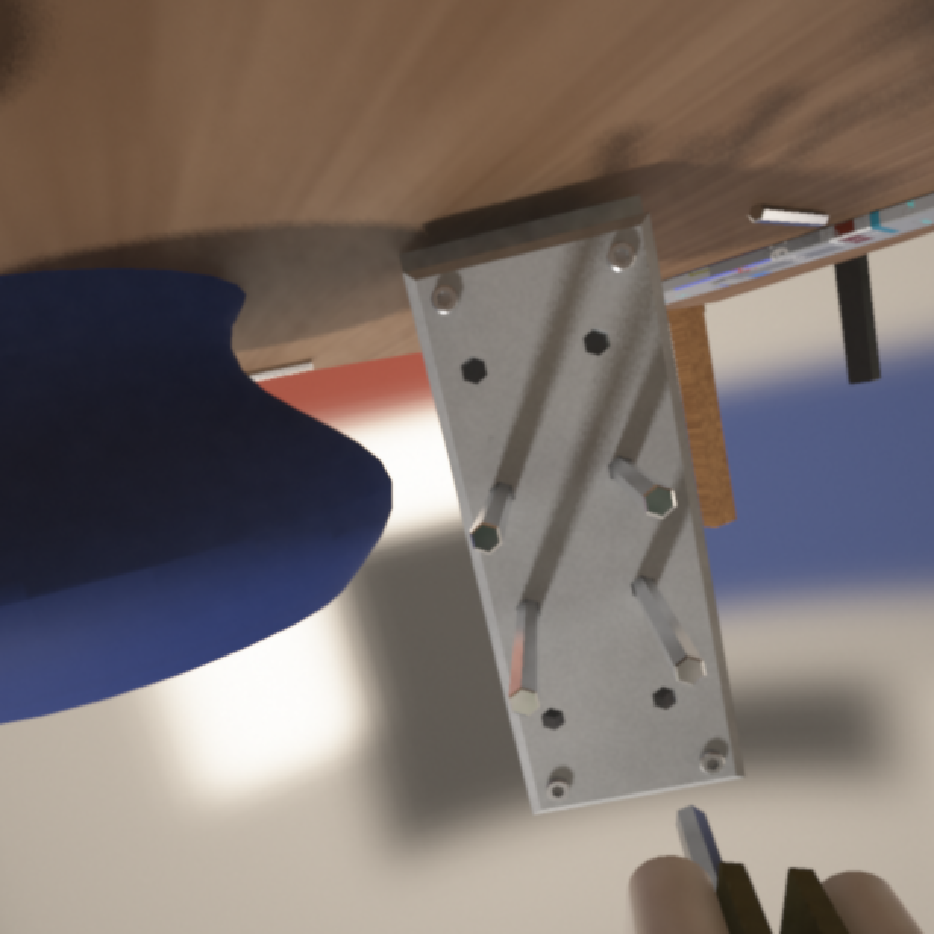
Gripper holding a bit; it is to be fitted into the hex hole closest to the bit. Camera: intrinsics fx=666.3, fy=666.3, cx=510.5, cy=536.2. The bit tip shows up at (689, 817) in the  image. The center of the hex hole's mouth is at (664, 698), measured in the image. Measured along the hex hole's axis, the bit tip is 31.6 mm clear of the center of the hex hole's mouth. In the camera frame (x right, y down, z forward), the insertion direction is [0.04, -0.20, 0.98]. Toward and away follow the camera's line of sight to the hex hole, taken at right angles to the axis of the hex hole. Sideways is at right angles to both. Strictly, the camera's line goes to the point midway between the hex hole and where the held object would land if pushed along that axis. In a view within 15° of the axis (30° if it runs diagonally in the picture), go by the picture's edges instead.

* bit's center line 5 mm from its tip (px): (698, 844)
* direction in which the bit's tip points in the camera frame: [0.07, -0.17, 0.98]
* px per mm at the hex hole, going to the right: 6.2
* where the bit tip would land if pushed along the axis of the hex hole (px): (646, 699)
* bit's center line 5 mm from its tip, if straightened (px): (700, 845)
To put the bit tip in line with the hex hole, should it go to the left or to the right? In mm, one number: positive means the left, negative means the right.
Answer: -3
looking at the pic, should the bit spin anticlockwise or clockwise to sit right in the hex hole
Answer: anticlockwise
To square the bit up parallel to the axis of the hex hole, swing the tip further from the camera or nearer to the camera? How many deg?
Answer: nearer, 2°
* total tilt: 2°
